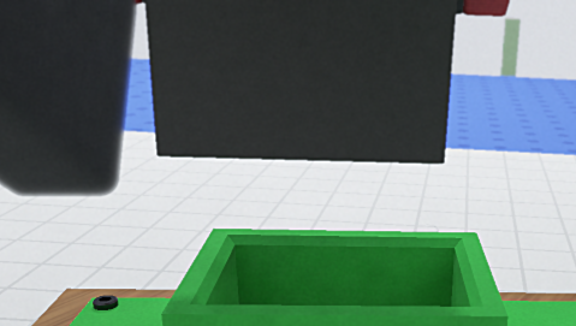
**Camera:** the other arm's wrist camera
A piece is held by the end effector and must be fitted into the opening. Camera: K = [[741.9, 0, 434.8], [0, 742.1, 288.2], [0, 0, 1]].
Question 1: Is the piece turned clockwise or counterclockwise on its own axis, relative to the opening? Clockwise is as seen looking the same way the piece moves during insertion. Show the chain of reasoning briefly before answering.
Across its lower end, its midline runs from (170, 136) to (429, 144)
Matched to the opening, that would run from (173, 133) to (430, 147)
So it's rolled about 6° counterclockwise
Answer: counterclockwise
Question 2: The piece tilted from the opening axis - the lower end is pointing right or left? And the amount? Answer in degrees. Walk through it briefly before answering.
Lower end at (304, 140)
20 mm back along its center line: (304, 41)
If it were straight, that would be at (301, 41)
The difference has a component of 2.9 px right
At about 5.04 px/mm, that's 2.9 / 5.04 = 0.6 mm
Its top leans asin(0.6 / 20) = 2° that way, so its lower end points left
Answer: 2° left
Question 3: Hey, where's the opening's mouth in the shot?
(343, 267)
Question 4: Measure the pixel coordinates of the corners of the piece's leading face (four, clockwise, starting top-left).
(182, 119), (416, 127), (444, 164), (156, 157)
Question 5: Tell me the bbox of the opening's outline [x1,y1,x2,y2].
[202, 237, 472, 302]
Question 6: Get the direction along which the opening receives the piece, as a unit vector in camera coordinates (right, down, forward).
[-0.04, 0.91, 0.40]
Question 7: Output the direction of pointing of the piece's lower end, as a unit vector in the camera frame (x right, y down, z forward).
[-0.07, 0.92, 0.39]
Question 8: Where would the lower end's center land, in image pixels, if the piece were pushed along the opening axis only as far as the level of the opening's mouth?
(307, 267)
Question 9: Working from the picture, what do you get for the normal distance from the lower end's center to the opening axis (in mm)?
8.0
